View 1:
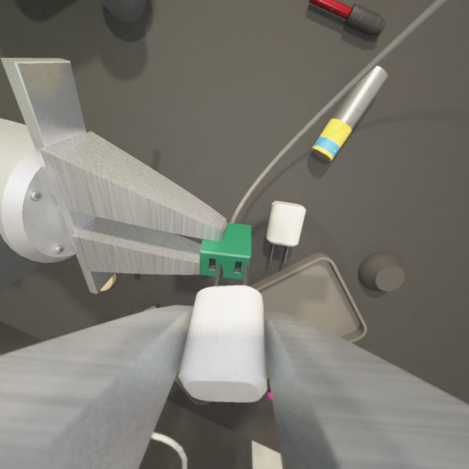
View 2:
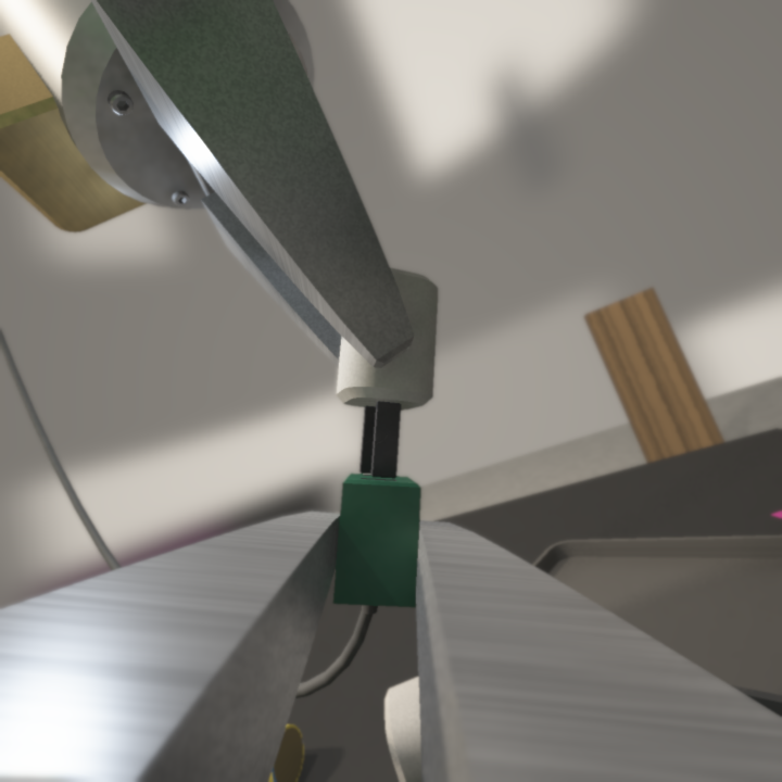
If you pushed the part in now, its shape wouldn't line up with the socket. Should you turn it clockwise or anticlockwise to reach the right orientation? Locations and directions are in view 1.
Turn it clockwise.

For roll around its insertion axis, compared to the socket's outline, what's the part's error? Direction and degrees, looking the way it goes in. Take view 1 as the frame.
Counterclockwise 15°

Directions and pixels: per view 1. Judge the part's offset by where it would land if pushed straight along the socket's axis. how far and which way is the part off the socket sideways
4.2 mm right

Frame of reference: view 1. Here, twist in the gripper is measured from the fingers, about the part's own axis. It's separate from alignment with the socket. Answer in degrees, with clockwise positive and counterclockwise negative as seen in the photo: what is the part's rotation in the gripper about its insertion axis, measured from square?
-10°
